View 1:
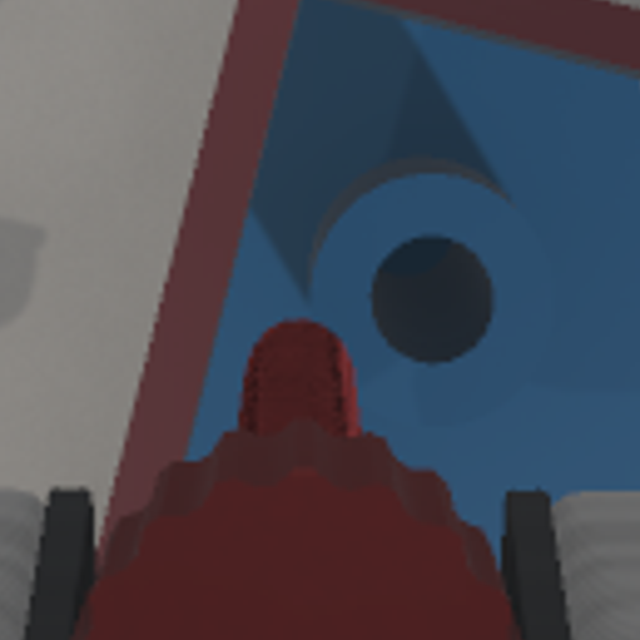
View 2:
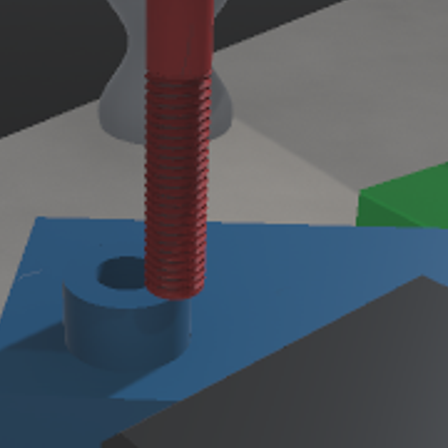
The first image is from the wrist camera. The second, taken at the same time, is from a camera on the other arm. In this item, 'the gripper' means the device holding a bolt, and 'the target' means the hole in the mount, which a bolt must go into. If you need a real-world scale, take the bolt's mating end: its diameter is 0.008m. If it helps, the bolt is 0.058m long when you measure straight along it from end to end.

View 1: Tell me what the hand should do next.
Shift the bolt 10 mm right and 5 mm toward the top of the picture. Then slide it straight in.
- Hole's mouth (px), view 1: (432,299)
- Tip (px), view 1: (299,373)
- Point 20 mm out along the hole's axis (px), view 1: (455,362)
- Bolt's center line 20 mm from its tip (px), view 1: (299,452)
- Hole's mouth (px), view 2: (127,272)
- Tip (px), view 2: (174,285)
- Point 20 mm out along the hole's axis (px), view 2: (126,141)
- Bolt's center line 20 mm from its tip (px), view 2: (177,143)
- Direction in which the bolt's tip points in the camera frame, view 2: [0.00, 0.90, 0.44]
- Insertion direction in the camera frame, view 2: [0.00, 0.90, 0.44]
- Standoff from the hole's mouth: 3 mm
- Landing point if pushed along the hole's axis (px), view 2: (174,307)
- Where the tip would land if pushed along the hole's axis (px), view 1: (299,362)
